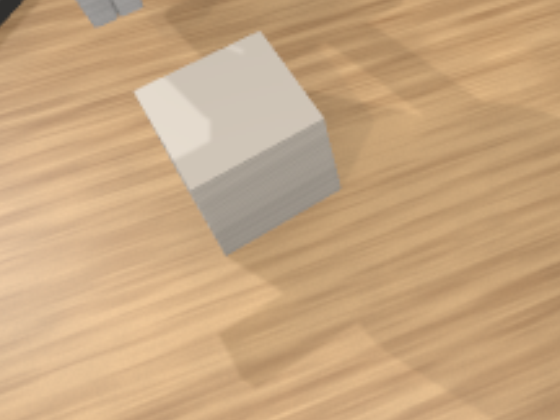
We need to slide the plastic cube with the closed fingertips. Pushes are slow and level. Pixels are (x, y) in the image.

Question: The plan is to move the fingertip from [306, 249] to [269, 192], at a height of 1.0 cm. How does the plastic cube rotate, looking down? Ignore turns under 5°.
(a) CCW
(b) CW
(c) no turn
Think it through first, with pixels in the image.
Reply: In the image, it goes mostly up.
The center of mass is at [243, 142]. Projected to the push's height, it's at [250, 160].
The push's line passes through the center of mass.
Pushing up, through the center of mass, slides it with almost no turn.
Answer: c
